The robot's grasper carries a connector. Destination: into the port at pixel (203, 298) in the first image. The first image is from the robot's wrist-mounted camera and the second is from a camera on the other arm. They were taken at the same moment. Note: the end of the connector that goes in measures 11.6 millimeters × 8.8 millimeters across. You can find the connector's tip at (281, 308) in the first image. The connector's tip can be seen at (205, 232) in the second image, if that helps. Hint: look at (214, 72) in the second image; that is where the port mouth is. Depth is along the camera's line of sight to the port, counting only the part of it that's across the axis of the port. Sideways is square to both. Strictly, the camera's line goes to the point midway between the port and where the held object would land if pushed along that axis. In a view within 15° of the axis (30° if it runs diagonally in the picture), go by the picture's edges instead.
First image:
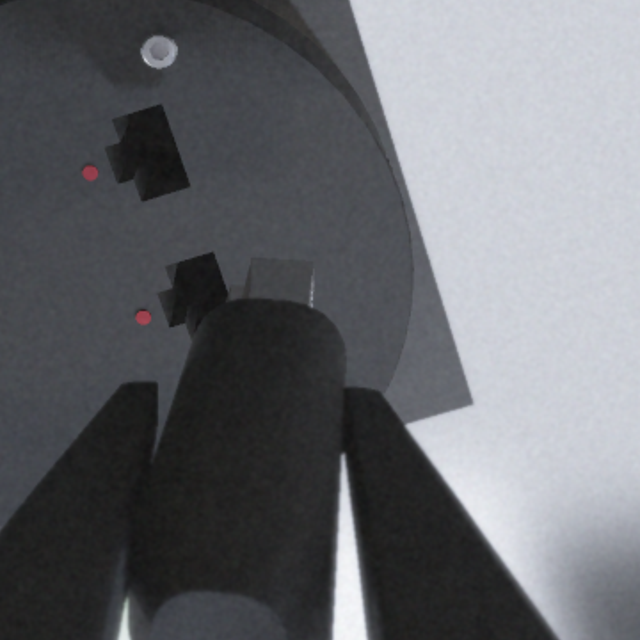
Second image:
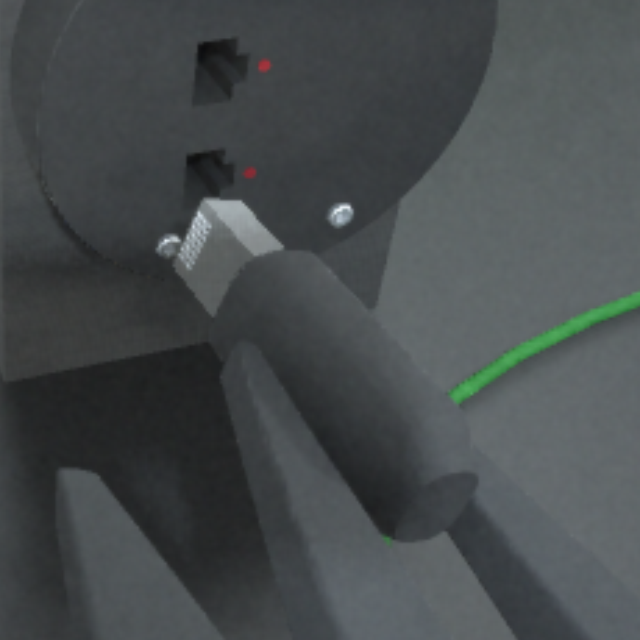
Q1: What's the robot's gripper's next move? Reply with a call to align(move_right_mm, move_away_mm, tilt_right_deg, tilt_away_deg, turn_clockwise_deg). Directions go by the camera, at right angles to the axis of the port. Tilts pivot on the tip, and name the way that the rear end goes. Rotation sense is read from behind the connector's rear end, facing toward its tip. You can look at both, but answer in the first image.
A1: align(-9.4, 12.2, 5, -2, -20)
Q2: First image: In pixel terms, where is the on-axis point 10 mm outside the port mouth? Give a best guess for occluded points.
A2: (198, 332)
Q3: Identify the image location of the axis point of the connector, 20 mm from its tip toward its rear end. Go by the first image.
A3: (263, 410)
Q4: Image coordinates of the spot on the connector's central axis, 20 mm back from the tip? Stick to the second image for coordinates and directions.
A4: (284, 326)
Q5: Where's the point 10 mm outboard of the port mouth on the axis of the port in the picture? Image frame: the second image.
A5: (242, 105)
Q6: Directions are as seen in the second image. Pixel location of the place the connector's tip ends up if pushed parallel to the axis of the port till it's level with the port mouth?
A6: (134, 126)
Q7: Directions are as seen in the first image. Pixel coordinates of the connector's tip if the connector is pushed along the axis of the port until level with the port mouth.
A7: (278, 216)
